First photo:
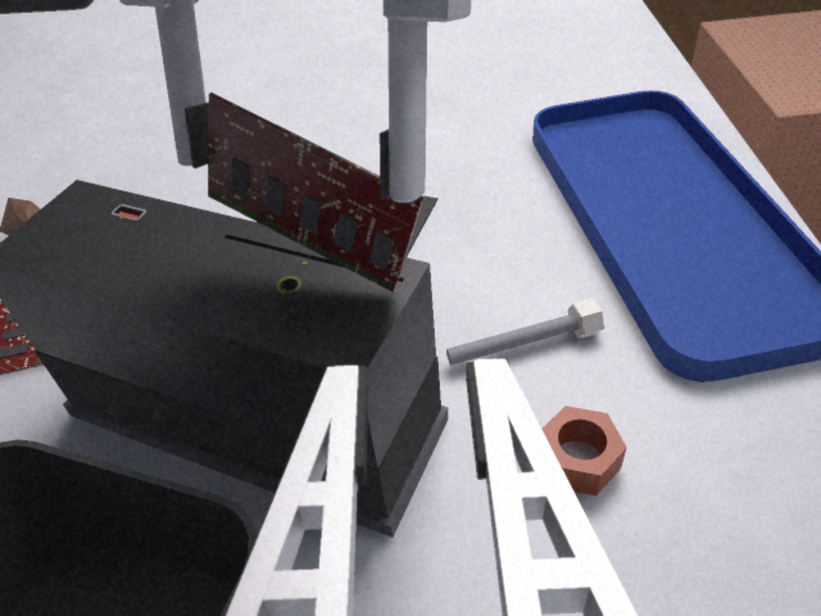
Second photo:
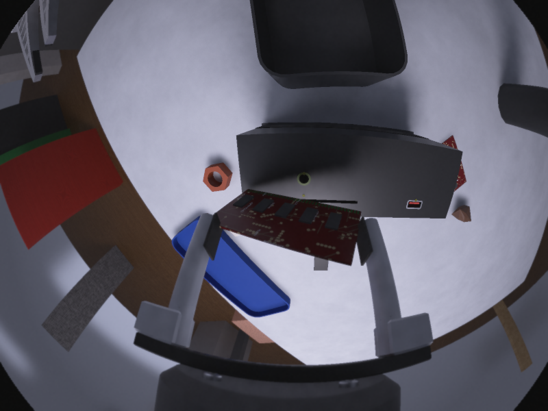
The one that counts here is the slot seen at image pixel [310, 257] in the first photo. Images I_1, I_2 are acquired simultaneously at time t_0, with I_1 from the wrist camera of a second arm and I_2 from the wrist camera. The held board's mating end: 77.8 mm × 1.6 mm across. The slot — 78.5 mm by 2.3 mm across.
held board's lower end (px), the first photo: [299, 242]
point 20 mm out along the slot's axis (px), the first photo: [300, 215]
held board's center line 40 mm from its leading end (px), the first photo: [312, 156]
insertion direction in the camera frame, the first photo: [0.07, 0.70, 0.71]
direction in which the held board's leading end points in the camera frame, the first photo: [-0.22, 0.62, 0.75]
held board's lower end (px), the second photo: [300, 199]
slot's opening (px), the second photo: [303, 200]
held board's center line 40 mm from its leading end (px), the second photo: [271, 236]
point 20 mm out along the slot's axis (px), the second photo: [302, 214]
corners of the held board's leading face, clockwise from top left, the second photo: [250, 189], [358, 210], [358, 212], [250, 191]
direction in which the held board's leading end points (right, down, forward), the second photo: [0.44, -0.45, 0.78]
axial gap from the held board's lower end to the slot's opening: 13.1 mm
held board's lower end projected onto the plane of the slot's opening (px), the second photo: [300, 191]
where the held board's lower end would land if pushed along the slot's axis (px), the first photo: [306, 269]
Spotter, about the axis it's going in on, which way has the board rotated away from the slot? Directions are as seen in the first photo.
Clockwise
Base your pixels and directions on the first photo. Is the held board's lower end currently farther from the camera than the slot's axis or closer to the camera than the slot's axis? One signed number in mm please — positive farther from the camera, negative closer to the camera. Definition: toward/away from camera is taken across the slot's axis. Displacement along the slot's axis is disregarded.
-6.5
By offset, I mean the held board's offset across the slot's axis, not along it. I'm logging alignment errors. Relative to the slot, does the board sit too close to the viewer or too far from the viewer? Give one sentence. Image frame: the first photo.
It sits too close to the viewer.
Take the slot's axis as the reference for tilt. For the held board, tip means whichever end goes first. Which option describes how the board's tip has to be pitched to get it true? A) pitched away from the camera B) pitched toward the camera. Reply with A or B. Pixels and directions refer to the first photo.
B
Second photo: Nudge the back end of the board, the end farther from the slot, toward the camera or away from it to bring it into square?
Toward the camera
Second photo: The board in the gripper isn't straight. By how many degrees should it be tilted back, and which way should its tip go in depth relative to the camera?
3°, tip away from the camera
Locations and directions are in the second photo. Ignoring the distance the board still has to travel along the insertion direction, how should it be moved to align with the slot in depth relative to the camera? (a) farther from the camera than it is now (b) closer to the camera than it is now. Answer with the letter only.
a
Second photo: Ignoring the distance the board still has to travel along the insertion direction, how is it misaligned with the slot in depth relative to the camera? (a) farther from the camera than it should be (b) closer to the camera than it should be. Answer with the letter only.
b
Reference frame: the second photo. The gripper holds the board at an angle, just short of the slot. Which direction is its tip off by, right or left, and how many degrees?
Right, 17 degrees
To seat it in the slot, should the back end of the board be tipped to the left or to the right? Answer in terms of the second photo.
right
